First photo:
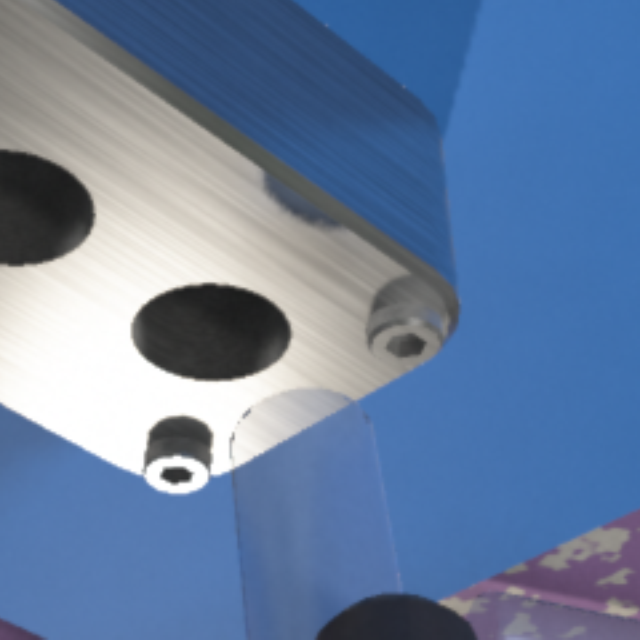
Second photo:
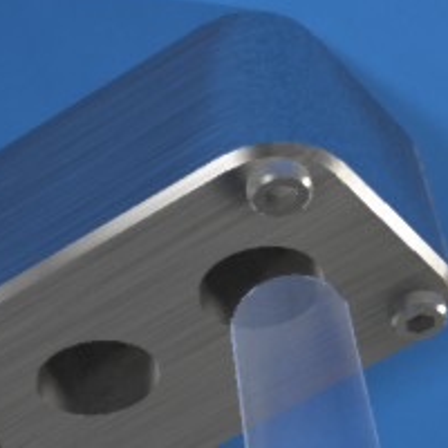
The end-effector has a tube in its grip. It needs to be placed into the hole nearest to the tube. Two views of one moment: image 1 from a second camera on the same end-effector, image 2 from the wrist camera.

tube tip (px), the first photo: x=300, y=428
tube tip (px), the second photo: x=288, y=313
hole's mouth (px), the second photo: x=261, y=288
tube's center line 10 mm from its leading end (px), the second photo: x=304, y=405

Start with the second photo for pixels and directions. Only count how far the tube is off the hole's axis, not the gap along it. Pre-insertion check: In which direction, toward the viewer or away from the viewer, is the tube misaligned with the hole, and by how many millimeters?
Toward the viewer, 6.4 mm
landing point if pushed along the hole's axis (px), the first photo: x=298, y=336
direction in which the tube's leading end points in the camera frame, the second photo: [-0.13, -0.49, 0.86]
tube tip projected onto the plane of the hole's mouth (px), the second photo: x=276, y=242
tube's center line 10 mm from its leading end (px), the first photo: x=316, y=551
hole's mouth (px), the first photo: x=210, y=334
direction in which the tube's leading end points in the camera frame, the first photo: [-0.11, -0.63, 0.77]
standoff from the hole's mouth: 8.2 mm

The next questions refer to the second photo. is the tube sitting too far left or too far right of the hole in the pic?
too far right

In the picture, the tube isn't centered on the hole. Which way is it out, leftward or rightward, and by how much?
Rightward, 2.2 mm

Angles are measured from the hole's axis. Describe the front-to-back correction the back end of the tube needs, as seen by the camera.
Leaning away from the camera

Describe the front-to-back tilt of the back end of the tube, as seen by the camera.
Leaning toward the camera
